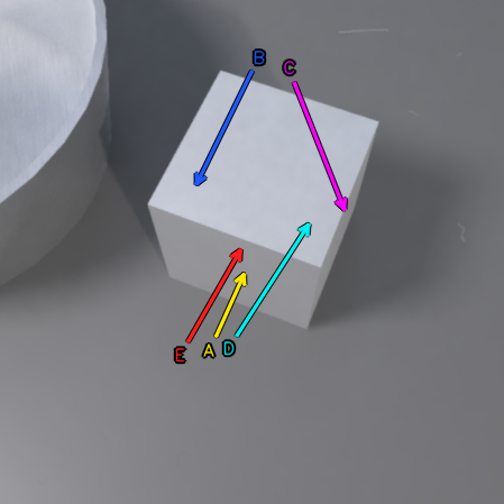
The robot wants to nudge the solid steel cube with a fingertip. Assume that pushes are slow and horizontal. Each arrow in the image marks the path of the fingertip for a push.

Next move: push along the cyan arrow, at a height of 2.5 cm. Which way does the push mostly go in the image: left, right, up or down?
up

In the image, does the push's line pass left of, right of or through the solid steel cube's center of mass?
Right of it

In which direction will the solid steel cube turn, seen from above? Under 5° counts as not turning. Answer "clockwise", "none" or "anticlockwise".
anticlockwise
